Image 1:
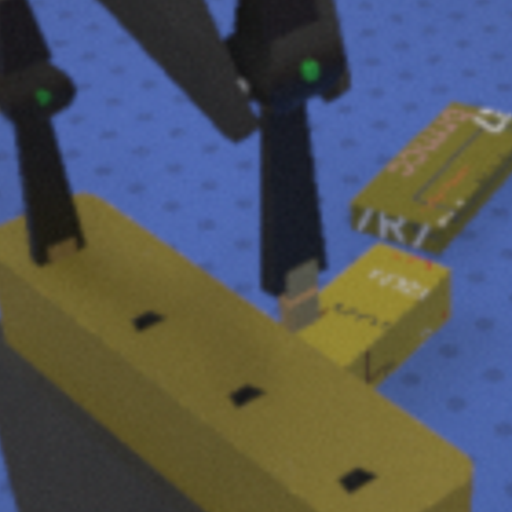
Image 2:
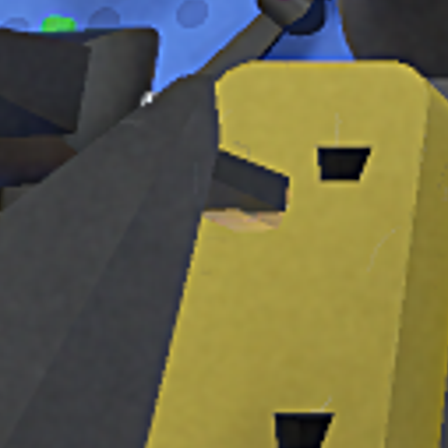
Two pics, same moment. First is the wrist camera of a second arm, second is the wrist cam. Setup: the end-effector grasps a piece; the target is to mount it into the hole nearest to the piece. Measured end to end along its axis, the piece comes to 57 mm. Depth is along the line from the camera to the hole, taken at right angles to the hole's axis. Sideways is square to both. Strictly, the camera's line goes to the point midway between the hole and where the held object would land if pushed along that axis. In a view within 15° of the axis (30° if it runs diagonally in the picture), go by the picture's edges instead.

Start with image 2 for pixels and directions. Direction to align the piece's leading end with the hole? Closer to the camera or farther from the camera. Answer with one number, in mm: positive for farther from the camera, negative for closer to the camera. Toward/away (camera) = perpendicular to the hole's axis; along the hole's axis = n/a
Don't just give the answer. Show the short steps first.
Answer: Image 2: leading end at (260, 212), hole at (341, 164)
Image 1: leading end at (298, 322), hole at (355, 479)
Let g be the gap along the axis, d the offset away from image 2's camera, and s the offset downward in image 2
s ≈ 7.5 mm
In image 2 it looks 3.5 mm out along the axis: 0.37 g + 0.93 d - 0.05 s = 3.5
In image 1 it looks 22.6 mm out along the axis: 0.73 g + 0.15 d + 0.67 s = 22.6
Solving: g = 25.3 mm, d = -5.9 mm
Answer: 5.9
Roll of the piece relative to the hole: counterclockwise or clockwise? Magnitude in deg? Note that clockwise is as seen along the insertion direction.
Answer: counterclockwise, 3°
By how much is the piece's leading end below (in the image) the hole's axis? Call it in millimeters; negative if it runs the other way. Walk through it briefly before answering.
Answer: Leading end at (260, 212), hole at (341, 164)
Gap along the axis ≈ 25.3 mm
Pushed straight in, it lands at (344, 252)
Its miss has a component of 75.3 px down in the image
Scale that way ≈ 9.97 px/mm
Offset = 75.3 / 9.97 = 7.6 mm
Answer: 7.6
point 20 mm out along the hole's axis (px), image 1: (351, 376)
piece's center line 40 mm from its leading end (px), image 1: (279, 63)
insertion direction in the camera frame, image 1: [-0.01, 0.73, 0.68]
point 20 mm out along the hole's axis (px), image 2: (279, 123)
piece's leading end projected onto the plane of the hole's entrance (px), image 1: (307, 454)
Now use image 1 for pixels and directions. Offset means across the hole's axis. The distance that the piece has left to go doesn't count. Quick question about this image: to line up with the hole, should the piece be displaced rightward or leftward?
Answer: It should be displaced rightward.
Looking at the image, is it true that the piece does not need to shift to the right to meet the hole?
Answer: No
